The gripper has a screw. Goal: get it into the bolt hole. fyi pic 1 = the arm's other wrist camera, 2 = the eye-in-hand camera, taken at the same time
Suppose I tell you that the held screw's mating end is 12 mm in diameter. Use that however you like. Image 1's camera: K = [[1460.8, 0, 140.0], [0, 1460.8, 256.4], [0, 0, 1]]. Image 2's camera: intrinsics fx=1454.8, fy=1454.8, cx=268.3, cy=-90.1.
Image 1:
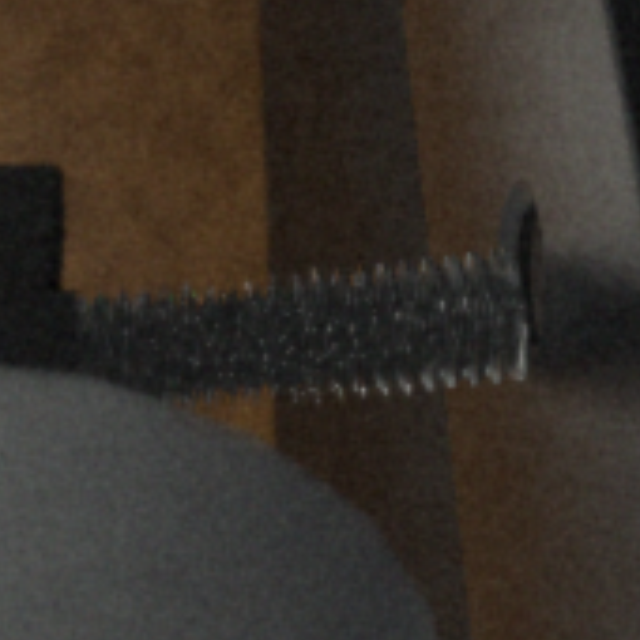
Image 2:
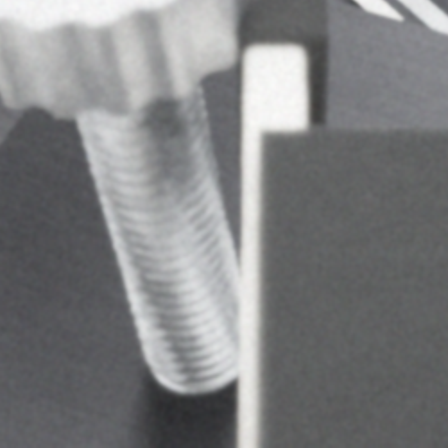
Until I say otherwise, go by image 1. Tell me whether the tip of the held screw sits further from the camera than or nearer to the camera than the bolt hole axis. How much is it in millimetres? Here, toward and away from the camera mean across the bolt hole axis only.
nearer, 1.8 mm

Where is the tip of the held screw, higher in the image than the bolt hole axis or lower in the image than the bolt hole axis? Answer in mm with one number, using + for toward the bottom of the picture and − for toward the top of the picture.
3.4

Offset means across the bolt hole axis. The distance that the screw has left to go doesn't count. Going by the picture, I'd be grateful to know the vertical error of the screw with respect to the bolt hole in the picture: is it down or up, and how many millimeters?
Down, 3.4 mm

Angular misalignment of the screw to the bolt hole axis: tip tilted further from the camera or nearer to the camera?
nearer
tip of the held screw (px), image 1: x=516, y=314
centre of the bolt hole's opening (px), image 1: x=519, y=275
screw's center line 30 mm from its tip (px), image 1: x=172, y=350
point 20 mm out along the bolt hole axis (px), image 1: x=292, y=278
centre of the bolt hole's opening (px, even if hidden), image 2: x=214, y=326
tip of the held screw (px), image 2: x=200, y=349
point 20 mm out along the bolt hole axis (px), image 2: x=209, y=211
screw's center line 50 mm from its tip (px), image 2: x=120, y=26
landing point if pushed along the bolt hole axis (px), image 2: x=200, y=353
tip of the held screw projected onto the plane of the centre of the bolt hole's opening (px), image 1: x=525, y=314

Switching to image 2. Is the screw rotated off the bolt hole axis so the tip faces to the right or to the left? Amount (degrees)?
right, 6.6 deg

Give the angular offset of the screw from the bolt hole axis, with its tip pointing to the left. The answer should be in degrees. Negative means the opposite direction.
-6.6
